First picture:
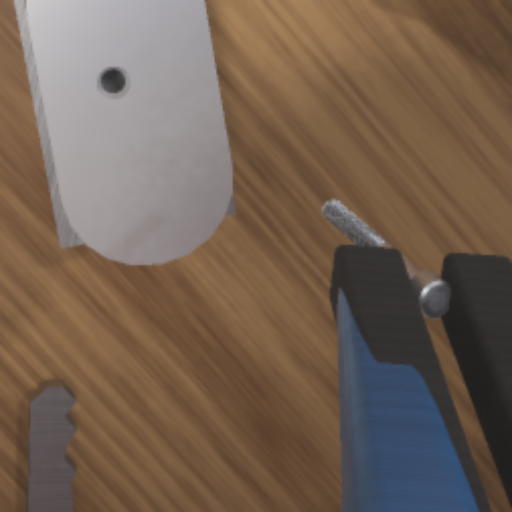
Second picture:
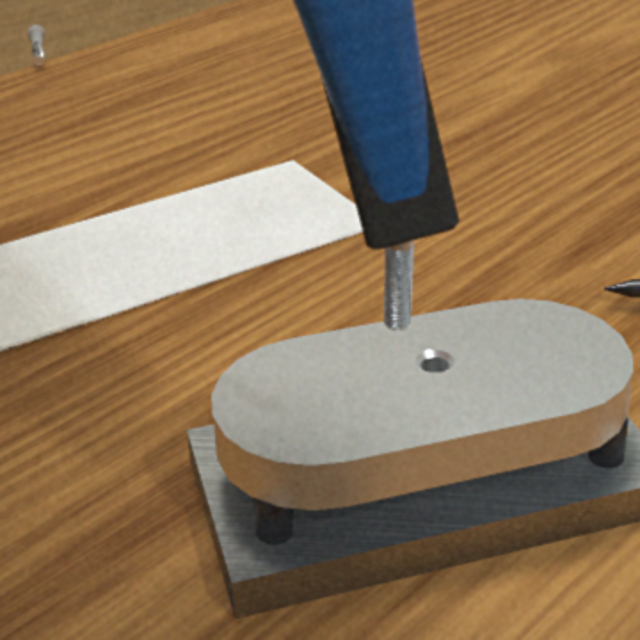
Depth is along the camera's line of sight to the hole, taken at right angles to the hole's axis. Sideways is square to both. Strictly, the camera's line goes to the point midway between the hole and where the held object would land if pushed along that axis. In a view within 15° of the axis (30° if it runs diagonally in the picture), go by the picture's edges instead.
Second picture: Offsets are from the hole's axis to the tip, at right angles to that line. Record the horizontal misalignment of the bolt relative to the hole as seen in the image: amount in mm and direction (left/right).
5 mm left
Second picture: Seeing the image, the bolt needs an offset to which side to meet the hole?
The right
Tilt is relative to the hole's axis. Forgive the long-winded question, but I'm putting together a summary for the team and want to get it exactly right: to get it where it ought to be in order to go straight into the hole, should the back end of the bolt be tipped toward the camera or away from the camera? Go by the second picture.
Away
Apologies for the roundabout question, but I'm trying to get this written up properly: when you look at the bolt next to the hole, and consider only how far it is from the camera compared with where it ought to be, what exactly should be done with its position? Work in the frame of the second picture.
Move it farther from the camera
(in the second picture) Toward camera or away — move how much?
28 mm away from the camera.
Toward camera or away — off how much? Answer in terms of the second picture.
28 mm toward the camera.
